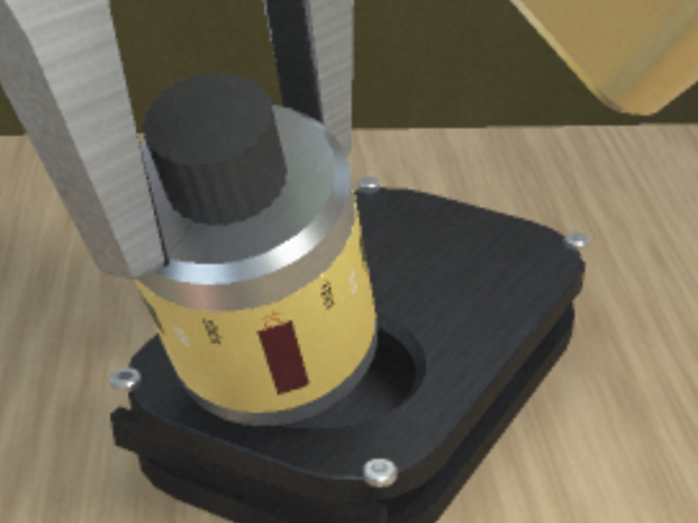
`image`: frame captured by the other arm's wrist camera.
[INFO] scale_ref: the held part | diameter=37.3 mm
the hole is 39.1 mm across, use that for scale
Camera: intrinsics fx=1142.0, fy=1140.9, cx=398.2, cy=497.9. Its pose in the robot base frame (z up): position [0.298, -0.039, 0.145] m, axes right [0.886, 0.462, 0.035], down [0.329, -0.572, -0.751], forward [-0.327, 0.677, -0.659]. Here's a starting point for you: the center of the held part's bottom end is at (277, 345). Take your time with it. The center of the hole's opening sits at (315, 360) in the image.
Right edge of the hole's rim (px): (415, 358)
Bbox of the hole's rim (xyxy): [213, 306, 415, 421]
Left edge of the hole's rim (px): (213, 362)
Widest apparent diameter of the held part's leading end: 182 px
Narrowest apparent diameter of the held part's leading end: 143 px
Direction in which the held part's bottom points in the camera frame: [0.09, 0.49, 0.87]
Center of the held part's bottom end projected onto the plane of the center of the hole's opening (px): (279, 383)
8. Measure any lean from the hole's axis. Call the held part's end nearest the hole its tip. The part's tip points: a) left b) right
b
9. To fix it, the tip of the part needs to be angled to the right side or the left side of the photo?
It needs to be angled to the left side.
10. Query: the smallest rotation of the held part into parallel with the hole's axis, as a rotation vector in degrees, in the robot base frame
[-21, -2, 0]
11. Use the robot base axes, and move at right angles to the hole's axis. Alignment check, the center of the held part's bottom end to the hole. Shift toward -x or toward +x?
+x
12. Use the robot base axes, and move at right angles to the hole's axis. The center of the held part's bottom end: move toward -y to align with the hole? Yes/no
No
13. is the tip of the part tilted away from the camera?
yes
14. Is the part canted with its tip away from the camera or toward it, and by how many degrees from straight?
Tip away from the camera, 19°
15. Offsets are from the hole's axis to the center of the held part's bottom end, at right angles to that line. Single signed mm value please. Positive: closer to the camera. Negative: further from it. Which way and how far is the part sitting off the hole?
8
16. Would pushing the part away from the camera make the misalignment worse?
No
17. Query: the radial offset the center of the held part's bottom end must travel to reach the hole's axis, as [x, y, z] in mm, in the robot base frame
[1.8, 10.1, 0.0]
